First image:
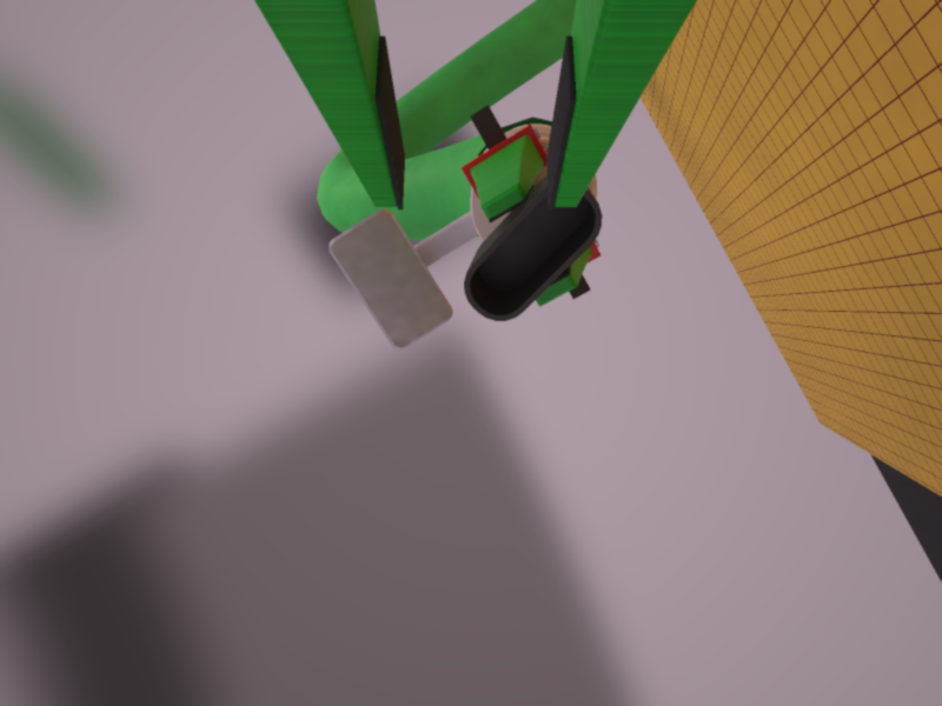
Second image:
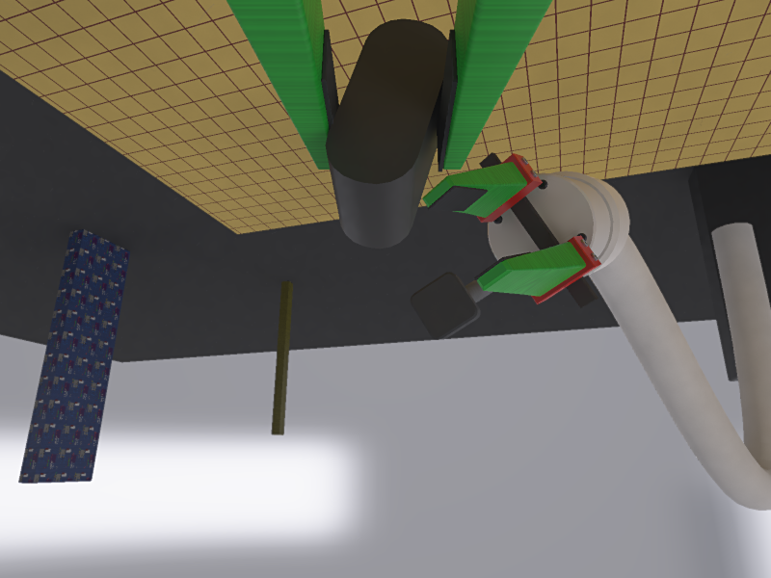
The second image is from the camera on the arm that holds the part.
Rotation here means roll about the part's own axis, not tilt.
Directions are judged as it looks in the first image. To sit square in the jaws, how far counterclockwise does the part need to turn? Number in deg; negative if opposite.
-16.5
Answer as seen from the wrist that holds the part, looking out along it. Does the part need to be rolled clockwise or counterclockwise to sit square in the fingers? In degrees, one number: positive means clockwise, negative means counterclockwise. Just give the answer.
-16.5
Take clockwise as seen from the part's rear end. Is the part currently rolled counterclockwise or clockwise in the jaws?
Clockwise
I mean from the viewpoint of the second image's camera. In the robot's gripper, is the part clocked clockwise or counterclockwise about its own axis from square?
Clockwise
